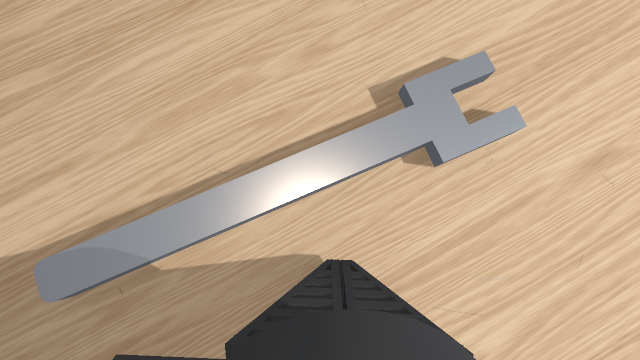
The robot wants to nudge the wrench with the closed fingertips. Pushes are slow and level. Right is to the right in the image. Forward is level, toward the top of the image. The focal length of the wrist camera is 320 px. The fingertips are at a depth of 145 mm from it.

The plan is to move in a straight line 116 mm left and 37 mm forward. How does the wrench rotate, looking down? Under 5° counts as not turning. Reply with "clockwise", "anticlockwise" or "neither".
clockwise
